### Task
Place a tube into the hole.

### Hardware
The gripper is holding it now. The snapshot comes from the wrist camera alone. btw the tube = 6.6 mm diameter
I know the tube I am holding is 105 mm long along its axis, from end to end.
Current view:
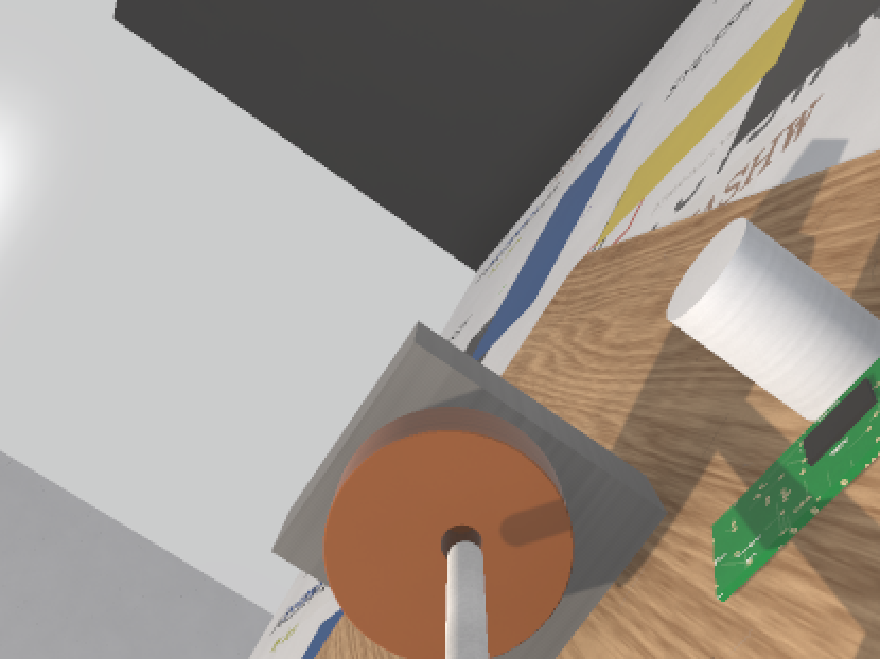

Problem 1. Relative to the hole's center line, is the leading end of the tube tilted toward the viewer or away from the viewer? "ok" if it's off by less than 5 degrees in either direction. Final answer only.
ok
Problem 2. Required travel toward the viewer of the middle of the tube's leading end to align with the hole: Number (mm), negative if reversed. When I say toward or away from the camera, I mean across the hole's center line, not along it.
0
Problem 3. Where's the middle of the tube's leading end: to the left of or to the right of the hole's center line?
right
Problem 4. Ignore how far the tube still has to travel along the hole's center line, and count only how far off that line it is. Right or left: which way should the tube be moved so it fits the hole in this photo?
left
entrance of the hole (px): (461, 544)
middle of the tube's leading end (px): (465, 558)
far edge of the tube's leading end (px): (465, 574)
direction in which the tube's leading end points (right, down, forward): [-0.04, -0.29, 0.96]
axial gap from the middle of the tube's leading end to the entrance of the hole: 6 mm
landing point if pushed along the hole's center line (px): (465, 546)
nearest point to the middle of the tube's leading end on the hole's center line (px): (461, 555)
